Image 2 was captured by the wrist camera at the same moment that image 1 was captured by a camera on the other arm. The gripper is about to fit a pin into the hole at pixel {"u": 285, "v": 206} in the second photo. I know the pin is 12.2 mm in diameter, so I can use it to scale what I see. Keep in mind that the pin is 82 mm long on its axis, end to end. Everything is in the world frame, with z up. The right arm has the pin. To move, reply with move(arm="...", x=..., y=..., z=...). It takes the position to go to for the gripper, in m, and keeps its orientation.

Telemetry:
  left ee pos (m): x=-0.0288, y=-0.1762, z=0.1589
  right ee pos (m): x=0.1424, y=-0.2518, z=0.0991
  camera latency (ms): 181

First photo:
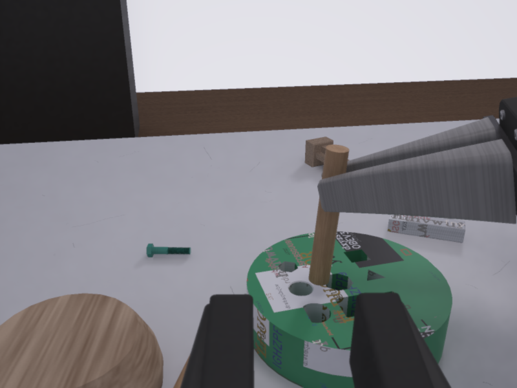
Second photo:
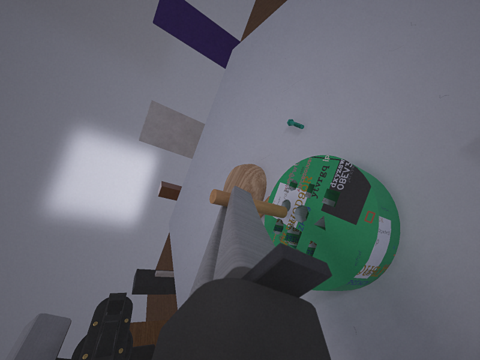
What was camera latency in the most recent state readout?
181 ms

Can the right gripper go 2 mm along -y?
move(arm="right", x=0.1424, y=-0.2538, z=0.0991)
